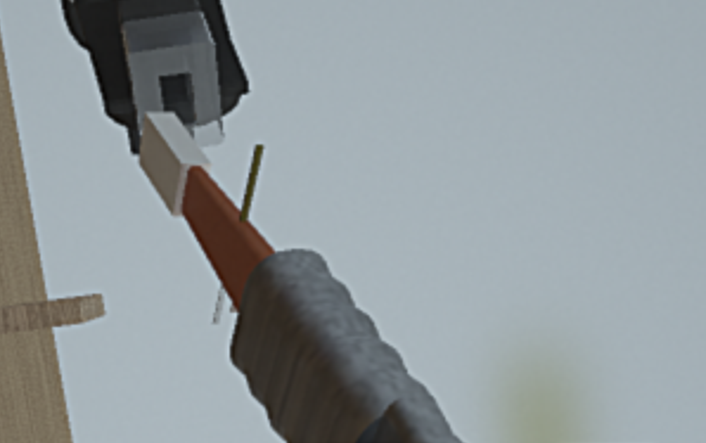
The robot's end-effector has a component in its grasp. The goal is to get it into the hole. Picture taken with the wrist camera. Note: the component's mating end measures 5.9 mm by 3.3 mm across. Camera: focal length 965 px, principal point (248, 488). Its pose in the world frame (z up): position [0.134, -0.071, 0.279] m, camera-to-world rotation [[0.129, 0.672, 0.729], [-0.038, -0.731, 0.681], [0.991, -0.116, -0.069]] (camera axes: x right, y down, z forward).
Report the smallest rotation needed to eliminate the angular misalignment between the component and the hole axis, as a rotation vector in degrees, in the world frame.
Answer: [12, -1, -4]
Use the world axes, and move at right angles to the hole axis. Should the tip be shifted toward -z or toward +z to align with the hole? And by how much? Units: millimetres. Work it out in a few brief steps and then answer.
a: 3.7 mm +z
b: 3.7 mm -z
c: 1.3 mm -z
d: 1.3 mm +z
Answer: Move to the right ≈ 3.6 mm, along [-0.05, 0.14, 0.99]
Move away from the viewer ≈ 2.8 mm, along [1.00, 0.01, 0.05]
z: 3.6 × 0.99 + 2.8 × 0.05 = 3.7 mm
=> a
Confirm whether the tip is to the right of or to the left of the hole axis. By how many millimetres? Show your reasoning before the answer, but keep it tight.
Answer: Tip at (155, 137), hole at (178, 100)
Gap along the axis ≈ 13.3 mm
Pushed straight in, it lands at (143, 86)
Its miss has a component of 30.1 px to the left
Scale that way ≈ 8.28 px/mm
Offset = 30.1 / 8.28 = 3.6 mm
=> Left, 3.6 mm
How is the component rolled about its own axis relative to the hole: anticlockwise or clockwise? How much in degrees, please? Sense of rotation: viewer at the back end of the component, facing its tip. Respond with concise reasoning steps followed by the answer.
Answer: Across its tip, its midline runs from (140, 137) to (168, 137)
Matched to the hole, that would run from (140, 141) to (169, 133)
So it's rolled about 17° clockwise
=> Clockwise, 17°
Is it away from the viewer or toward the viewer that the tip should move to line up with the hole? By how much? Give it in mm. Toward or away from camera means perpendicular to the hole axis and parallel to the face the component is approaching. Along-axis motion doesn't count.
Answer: Away, 2.8 mm
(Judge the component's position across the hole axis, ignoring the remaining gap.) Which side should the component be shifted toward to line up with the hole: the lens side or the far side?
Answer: the far side
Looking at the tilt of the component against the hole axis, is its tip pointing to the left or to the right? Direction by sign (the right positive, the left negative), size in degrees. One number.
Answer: -12
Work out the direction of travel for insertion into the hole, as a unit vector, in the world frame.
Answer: [0.00, 0.99, -0.14]
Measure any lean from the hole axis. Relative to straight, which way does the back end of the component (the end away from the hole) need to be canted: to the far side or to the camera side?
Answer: Camera side
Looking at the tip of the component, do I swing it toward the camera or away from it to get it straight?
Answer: Away
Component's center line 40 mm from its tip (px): (308, 357)
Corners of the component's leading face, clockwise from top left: (144, 110), (173, 111), (165, 162), (137, 162)
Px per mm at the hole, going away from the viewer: 8.1
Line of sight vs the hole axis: 25°
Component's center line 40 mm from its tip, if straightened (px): (206, 361)
